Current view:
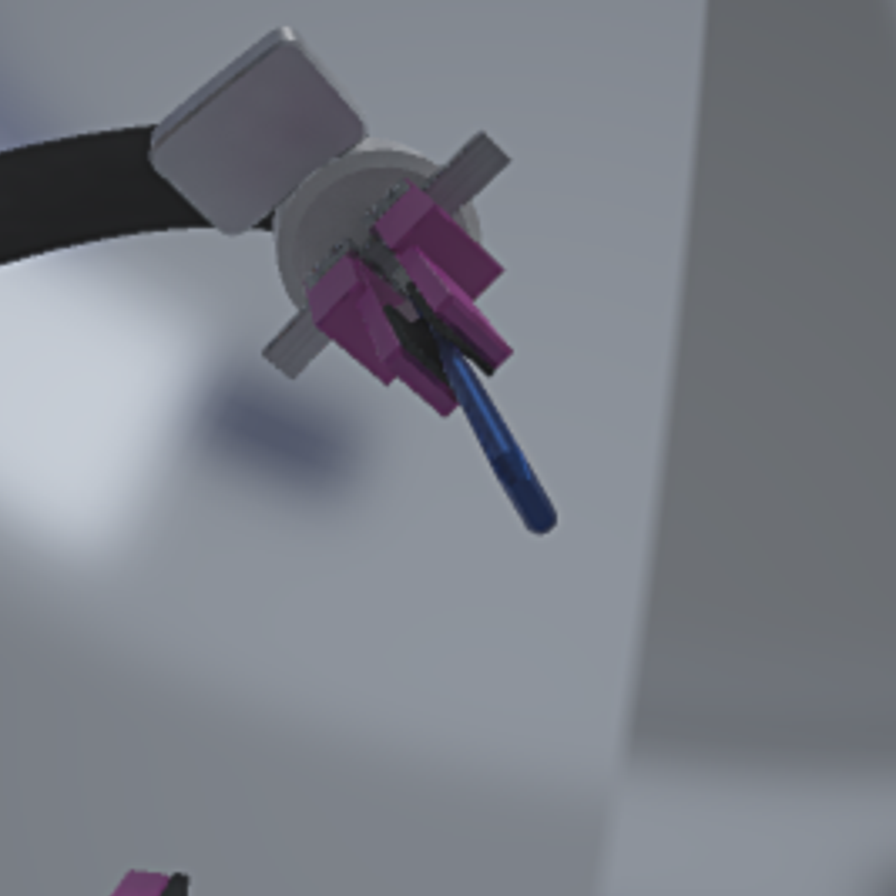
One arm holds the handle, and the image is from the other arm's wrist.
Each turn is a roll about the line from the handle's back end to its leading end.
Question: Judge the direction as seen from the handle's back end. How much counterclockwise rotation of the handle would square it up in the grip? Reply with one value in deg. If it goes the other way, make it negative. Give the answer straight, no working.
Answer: -16

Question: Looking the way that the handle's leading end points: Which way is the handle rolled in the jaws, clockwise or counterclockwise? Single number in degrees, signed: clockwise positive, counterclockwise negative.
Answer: -16
